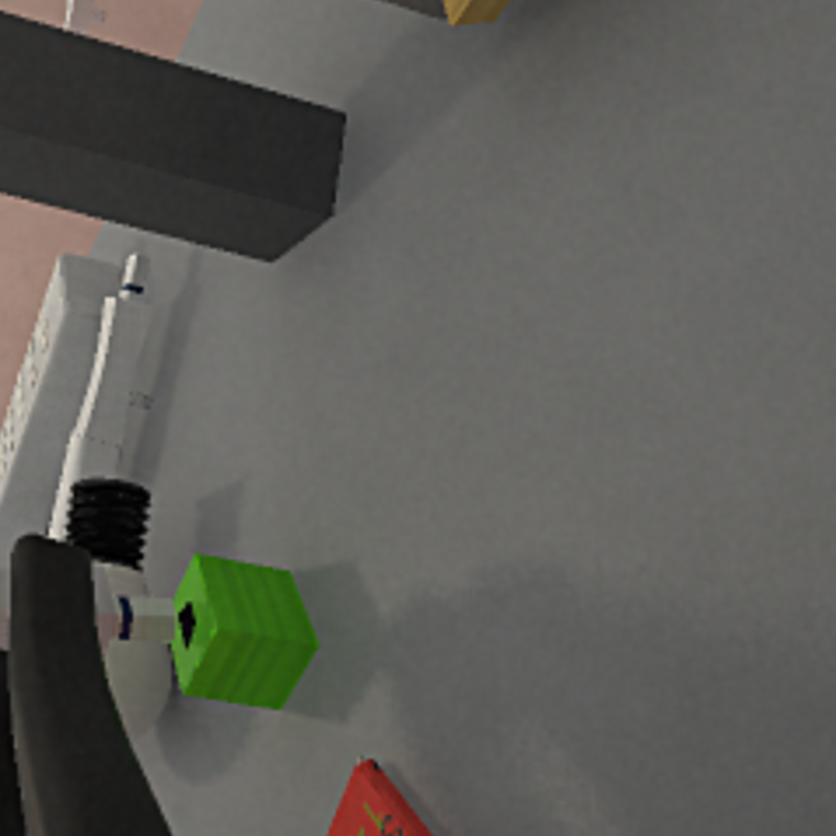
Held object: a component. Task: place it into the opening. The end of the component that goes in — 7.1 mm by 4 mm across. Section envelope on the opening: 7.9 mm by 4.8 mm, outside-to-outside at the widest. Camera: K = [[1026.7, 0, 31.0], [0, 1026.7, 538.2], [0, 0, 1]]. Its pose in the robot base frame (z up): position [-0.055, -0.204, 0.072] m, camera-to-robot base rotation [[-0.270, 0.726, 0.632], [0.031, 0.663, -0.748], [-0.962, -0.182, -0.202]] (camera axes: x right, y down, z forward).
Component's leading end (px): [171, 616]
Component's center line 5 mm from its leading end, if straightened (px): [139, 611]
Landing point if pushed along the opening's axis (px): [184, 619]

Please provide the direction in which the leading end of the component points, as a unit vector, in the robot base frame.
[-0.10, -0.07, -0.99]
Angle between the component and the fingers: 83°

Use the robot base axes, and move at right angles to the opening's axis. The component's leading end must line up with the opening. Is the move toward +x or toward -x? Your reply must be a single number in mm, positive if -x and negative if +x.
0.8

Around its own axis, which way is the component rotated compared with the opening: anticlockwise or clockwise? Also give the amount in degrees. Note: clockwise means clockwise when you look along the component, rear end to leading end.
Hard to tell from this view: somewhere between 6° clockwise and 29° anticlockwise. A closer look or another angle would help.
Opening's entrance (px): [187, 622]

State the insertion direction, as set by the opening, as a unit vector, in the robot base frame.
[0.00, 0.00, -1.00]

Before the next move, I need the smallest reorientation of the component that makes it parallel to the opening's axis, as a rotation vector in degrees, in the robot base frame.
[4, -6, 0]
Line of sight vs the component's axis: 71°

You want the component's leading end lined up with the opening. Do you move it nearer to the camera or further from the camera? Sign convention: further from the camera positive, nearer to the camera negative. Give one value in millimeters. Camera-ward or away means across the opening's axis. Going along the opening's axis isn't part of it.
-1.6
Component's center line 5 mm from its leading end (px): [139, 615]
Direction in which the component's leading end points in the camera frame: [0.98, 0.06, 0.19]
